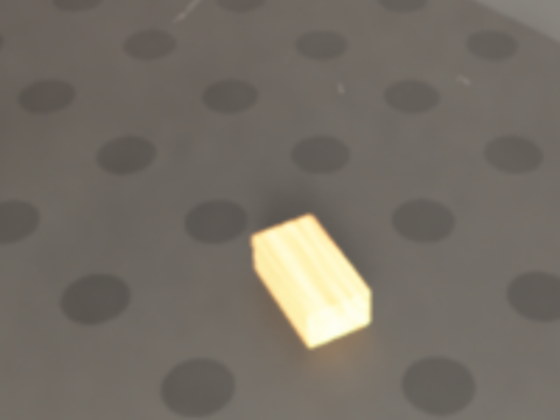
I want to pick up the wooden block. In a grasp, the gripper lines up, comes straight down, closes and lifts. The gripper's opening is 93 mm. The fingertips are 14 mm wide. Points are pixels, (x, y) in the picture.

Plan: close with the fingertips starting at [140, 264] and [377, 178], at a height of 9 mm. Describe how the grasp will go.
The fingers miss it, and close on air.
